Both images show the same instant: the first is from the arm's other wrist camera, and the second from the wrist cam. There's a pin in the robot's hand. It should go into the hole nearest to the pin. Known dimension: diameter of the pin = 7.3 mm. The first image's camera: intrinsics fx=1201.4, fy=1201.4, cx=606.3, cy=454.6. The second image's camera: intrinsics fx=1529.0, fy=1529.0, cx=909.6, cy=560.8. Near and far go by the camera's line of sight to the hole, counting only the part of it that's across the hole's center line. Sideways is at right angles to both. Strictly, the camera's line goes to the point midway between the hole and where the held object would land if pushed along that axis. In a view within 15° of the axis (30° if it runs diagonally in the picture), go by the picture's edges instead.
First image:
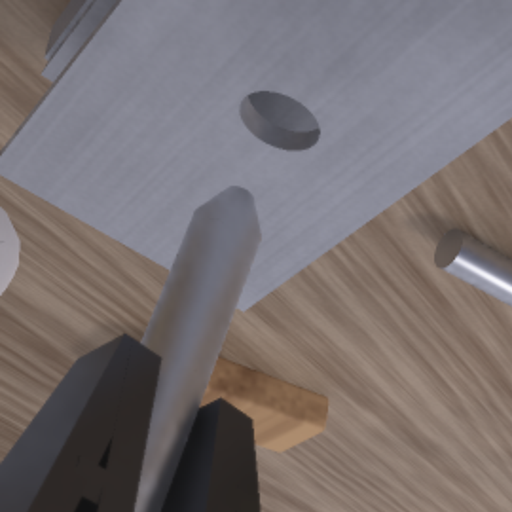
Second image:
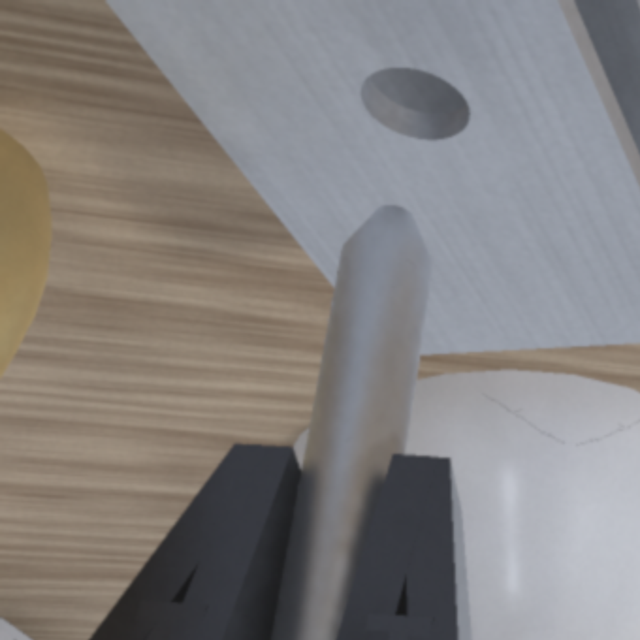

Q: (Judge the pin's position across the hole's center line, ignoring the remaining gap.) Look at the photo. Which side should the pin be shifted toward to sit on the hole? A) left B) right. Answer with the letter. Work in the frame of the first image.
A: B
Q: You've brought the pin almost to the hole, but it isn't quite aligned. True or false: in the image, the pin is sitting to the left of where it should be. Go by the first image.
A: True
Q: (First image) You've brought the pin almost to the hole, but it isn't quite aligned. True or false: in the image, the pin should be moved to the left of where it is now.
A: False
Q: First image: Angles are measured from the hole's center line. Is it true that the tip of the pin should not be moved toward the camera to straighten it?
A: Yes
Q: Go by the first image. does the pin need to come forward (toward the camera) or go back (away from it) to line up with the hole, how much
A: forward, 1 mm
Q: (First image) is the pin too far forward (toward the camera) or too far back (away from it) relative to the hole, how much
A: too far back, 1 mm
